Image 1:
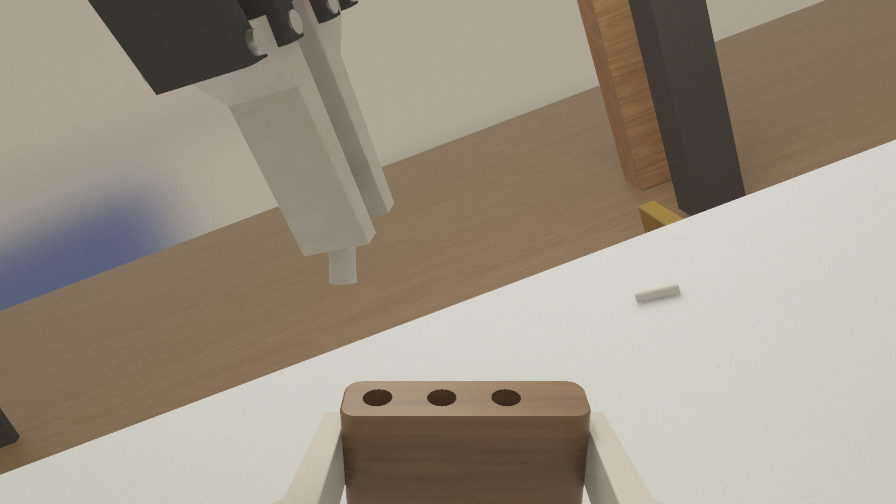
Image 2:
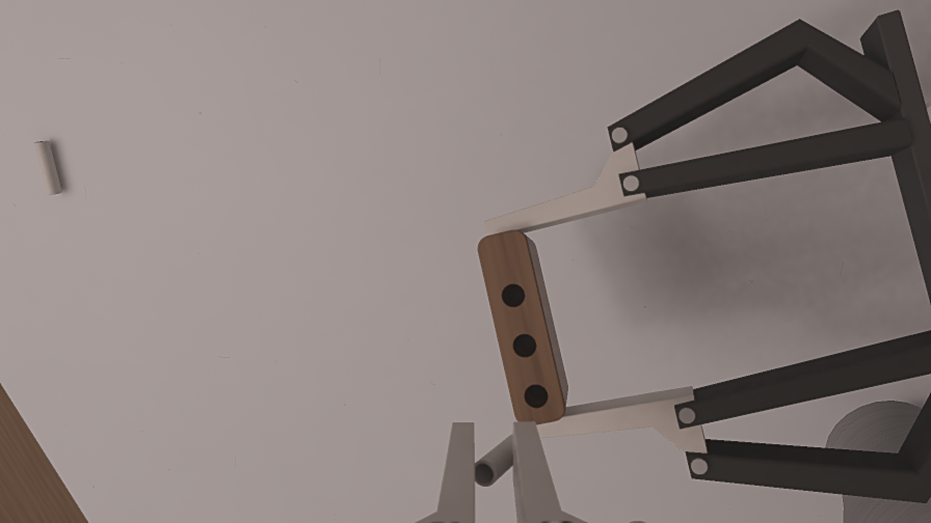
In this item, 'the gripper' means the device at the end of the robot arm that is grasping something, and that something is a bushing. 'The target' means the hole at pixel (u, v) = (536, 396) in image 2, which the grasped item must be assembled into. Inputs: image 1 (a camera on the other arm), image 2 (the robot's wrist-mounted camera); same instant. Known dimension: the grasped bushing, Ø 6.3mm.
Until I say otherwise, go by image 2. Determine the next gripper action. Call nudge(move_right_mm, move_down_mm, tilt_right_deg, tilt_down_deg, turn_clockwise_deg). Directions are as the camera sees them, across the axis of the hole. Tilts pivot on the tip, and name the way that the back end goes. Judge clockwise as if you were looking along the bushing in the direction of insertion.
nudge(3.4, -8.5, 13, -3, 0)

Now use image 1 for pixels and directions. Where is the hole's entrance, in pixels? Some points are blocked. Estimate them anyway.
(377, 397)

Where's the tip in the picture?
(343, 282)

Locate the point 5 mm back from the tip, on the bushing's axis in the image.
(342, 261)

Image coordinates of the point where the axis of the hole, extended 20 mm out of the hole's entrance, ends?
(374, 325)

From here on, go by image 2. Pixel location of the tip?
(516, 445)

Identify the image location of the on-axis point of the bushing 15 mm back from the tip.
(497, 462)

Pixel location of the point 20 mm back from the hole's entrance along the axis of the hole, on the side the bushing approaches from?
(531, 407)

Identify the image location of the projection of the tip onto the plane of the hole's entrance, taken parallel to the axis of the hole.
(525, 423)

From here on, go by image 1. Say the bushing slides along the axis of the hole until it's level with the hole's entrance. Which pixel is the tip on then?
(349, 385)
